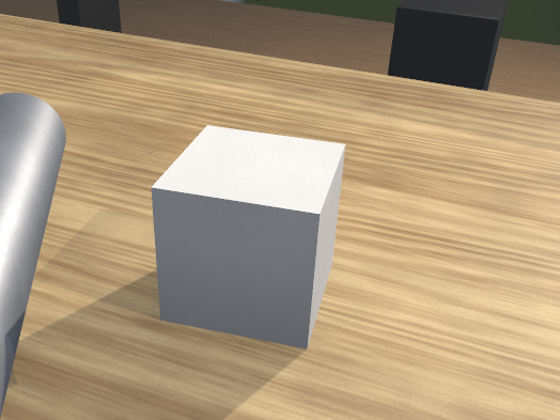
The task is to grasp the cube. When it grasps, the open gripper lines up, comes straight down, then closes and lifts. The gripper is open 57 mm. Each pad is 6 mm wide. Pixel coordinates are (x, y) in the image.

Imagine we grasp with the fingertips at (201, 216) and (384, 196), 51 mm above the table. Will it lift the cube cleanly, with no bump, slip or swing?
No
